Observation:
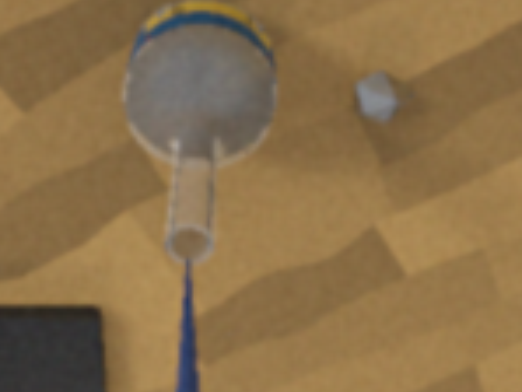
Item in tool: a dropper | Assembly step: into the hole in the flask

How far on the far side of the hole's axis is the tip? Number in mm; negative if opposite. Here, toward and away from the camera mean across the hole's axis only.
-1.7
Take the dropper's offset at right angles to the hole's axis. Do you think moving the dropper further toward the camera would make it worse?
Yes
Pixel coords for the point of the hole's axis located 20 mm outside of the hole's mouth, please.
[186, 290]
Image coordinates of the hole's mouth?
[189, 244]
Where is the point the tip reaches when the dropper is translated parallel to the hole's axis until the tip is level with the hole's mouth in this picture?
[189, 239]
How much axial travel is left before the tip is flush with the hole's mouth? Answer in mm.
10.1 mm
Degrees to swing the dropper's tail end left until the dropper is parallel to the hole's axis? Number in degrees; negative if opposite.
+2
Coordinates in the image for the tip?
[188, 261]
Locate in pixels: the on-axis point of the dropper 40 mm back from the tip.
[188, 366]
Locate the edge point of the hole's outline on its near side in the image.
[190, 228]
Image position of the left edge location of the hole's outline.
[170, 243]
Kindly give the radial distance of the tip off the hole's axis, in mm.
1.7 mm
